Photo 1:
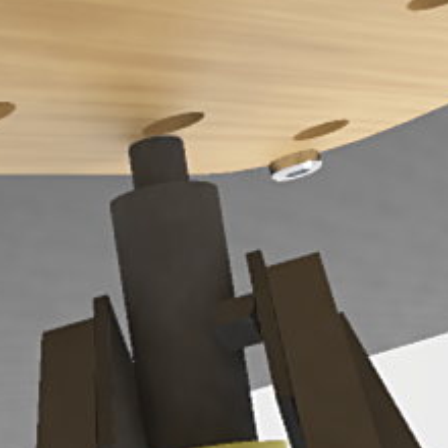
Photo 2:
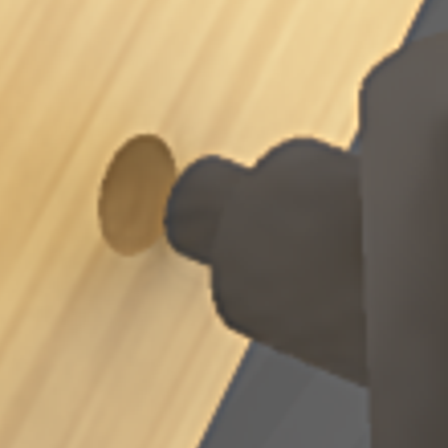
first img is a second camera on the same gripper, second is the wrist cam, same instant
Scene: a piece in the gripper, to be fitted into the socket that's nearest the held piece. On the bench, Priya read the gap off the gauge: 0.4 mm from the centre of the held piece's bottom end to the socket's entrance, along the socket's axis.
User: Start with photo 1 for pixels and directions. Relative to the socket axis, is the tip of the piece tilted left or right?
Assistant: right

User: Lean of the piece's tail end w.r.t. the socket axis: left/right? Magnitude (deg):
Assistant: left, 6.4°

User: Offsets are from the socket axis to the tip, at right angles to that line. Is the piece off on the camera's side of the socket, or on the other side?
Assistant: the other side

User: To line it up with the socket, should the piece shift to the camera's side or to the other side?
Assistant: the camera's side
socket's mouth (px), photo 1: [172, 123]
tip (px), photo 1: [155, 143]
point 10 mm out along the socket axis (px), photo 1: [203, 231]
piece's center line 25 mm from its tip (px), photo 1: [198, 416]
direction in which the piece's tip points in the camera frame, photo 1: [-0.14, -0.98, 0.16]
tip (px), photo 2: [197, 204]
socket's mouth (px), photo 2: [138, 195]
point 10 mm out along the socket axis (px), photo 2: [311, 236]
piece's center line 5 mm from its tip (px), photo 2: [278, 237]
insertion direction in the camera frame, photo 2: [-0.79, -0.21, 0.57]
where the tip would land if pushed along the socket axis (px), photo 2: [189, 202]
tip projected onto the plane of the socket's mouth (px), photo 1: [153, 139]
